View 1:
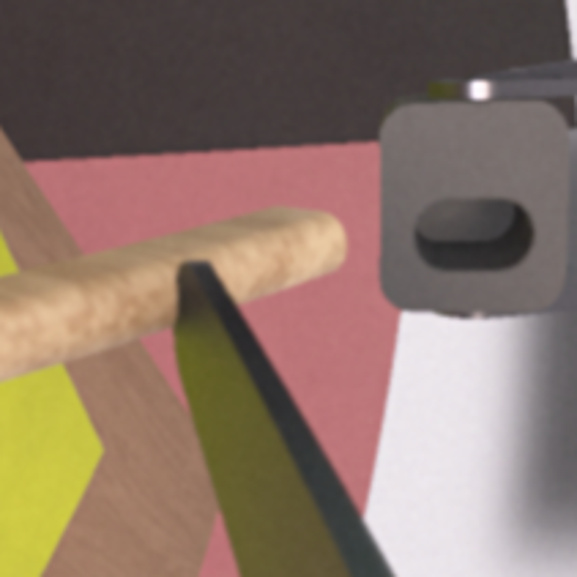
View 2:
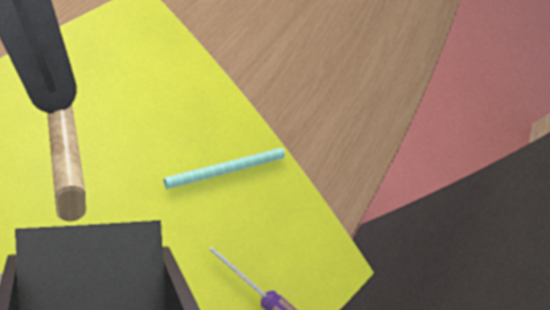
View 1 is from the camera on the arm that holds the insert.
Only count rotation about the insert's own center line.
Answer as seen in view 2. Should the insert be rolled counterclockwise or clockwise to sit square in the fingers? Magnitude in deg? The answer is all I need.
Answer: counterclockwise, 4.3 degrees

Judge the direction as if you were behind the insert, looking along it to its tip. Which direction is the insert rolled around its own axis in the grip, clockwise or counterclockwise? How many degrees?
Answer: counterclockwise, 4.3 degrees
